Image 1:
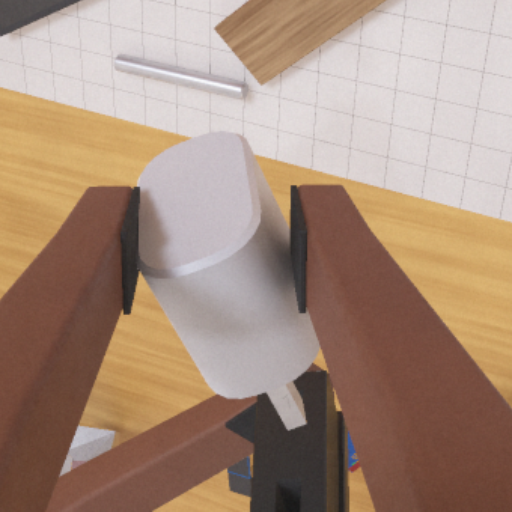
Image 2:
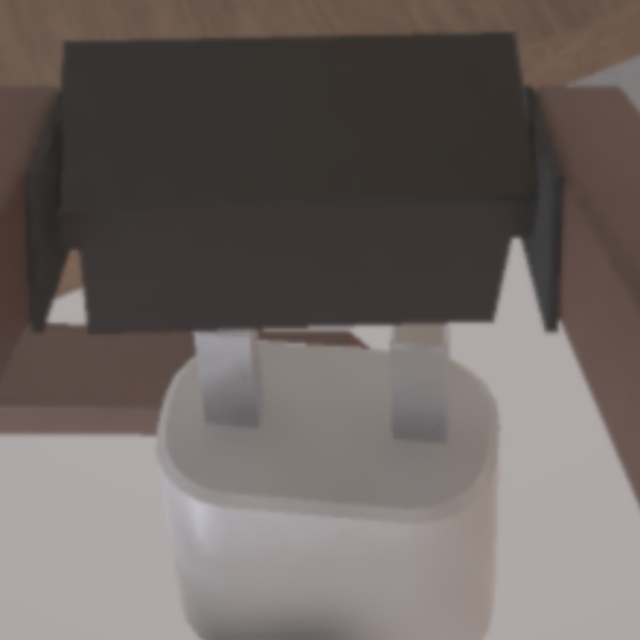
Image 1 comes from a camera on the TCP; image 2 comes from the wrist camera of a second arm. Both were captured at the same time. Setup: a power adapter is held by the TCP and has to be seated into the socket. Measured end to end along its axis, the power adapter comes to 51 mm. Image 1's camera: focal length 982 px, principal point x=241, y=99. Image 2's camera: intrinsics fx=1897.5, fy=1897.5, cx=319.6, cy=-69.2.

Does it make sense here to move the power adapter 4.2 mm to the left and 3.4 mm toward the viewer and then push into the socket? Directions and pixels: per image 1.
No. Tilt the power adapter's rear end 9° to the right and 7° toward the viewer, pivoting on its tip. Twist it 11° clockwise, as seen from its rear end. Then make that move, and slide it straight in.
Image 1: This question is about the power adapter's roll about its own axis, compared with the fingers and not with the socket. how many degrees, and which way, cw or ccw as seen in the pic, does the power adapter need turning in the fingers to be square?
4° cw
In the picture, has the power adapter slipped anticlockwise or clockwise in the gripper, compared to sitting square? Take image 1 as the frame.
anticlockwise
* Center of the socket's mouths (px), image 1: x=289, y=448
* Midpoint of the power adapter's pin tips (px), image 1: x=288, y=375
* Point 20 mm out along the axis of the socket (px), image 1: x=272, y=393
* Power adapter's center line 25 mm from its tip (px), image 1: x=244, y=293
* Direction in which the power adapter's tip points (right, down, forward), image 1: [0.37, 0.79, 0.49]
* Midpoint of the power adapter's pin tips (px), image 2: x=321, y=326
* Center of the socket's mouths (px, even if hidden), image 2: x=288, y=259
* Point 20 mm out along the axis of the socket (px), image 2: x=283, y=354
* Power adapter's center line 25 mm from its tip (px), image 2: x=330, y=461
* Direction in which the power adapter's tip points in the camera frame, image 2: [-0.04, -0.78, -0.63]
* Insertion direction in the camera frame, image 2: [0.04, -0.65, -0.75]
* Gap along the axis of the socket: 19.7 mm
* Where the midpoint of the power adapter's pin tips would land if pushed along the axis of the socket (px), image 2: x=329, y=232
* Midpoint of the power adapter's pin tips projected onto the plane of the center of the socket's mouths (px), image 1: x=304, y=430
